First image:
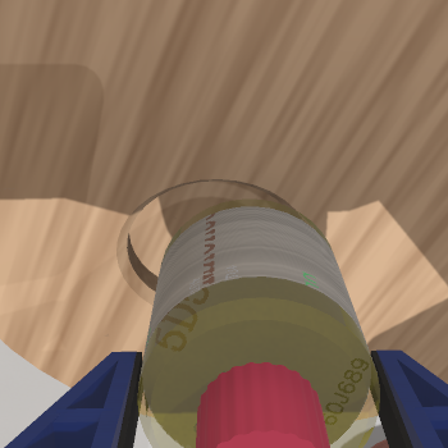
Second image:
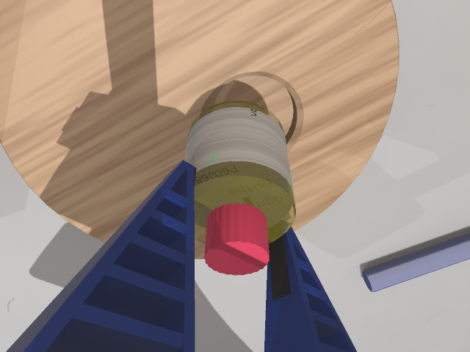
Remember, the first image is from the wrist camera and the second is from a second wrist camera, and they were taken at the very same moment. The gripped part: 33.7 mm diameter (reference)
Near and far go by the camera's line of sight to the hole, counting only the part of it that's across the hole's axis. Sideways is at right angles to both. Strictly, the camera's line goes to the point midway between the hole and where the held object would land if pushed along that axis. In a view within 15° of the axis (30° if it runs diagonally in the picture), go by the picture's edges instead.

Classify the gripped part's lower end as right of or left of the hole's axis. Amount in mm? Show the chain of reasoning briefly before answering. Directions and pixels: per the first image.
Leading end at (248, 275), hole at (214, 256)
Gap along the axis ≈ 10.3 mm
Pushed straight in, it lands at (244, 238)
Its miss has a component of 31.5 px right
Scale that way ≈ 4.79 px/mm
Offset = 31.5 / 4.79 = 6.6 mm
Answer: 6.6 mm right
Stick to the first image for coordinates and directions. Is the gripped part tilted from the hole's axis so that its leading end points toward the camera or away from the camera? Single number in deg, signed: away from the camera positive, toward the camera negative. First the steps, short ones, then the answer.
If it were straight, the gripped part would be seen about 47° from end-on
It's seen about 30° from end-on
Its back end leans 47 - 30 = 17° toward the camera, so its leading end points away from the camera
Answer: 17
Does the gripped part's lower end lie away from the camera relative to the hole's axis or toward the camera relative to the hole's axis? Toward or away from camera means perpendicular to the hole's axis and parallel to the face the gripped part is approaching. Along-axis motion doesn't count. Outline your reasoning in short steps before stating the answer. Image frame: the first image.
The first image: leading end at (248, 275), hole at (214, 256)
The second image: leading end at (236, 137), hole at (252, 125)
Let g be the gap along the axis, d the offset away from the first image's camera, and s the offset to the right in the first image
s ≈ 6.6 mm
In the first image it looks 3.9 mm out along the axis: 0.71 g + 0.71 d - 0.02 s = 3.9
In the second image it looks -7.0 mm across the axis (right is positive): 0.91 d - 0.42 s = -7.0
Solving: g = 10.3 mm, d = -4.6 mm
Answer: Toward
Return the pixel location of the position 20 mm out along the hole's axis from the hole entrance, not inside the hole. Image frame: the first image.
(216, 334)
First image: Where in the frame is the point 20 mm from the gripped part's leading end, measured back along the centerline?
(253, 338)
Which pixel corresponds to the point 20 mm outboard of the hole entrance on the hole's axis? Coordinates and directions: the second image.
(265, 149)
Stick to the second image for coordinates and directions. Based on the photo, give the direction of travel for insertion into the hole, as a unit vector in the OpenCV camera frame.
[-0.17, -0.53, 0.83]
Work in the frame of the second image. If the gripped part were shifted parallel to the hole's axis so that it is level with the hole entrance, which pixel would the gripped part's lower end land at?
(231, 125)
